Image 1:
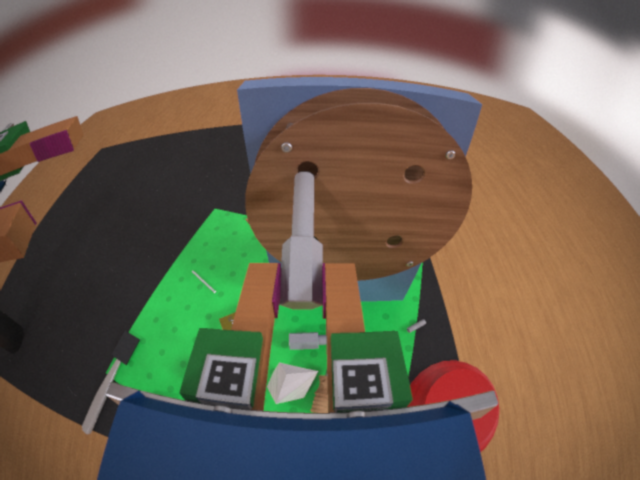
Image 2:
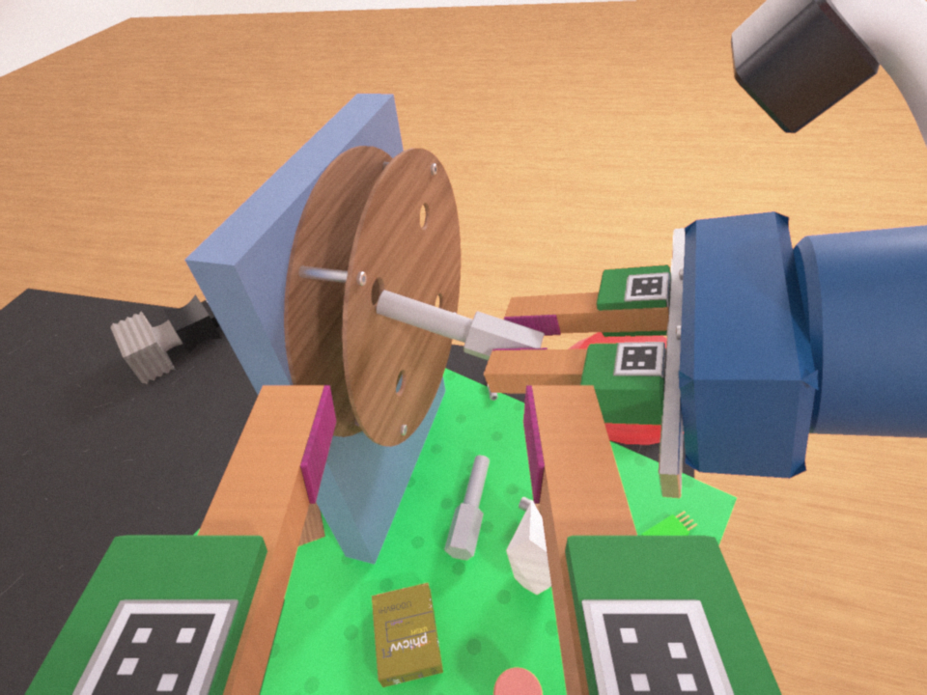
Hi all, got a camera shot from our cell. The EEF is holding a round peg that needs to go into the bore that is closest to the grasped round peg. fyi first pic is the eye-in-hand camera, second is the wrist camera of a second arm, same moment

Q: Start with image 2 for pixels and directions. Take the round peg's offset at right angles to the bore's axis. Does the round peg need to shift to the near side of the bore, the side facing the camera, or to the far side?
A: near

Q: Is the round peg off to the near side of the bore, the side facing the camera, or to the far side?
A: far

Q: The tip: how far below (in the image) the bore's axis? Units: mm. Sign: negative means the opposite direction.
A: +3.9

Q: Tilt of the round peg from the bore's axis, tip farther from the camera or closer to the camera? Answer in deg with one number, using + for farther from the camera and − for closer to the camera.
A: -10.5

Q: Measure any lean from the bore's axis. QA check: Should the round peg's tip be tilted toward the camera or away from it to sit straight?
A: The tip should be tilted 10.5° away from the camera.

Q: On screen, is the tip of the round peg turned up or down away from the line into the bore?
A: up

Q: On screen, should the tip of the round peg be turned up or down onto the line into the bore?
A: down
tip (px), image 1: (304, 178)
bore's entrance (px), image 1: (307, 171)
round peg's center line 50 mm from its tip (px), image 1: (302, 258)
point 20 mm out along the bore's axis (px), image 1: (306, 192)
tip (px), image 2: (381, 301)
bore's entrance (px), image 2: (378, 292)
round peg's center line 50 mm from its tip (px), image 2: (486, 337)
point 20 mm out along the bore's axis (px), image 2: (419, 297)
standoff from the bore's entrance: 1.6 mm
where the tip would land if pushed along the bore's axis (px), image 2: (378, 301)
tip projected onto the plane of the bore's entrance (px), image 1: (304, 176)
